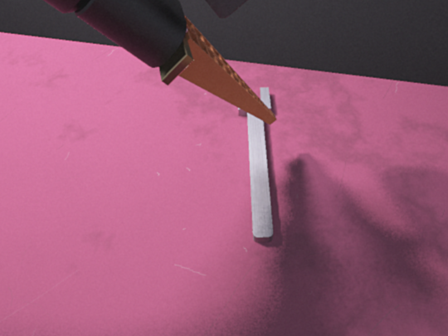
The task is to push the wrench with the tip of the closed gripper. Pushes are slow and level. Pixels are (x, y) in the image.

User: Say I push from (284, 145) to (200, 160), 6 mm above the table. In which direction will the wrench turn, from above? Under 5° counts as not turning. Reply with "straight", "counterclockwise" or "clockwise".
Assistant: clockwise
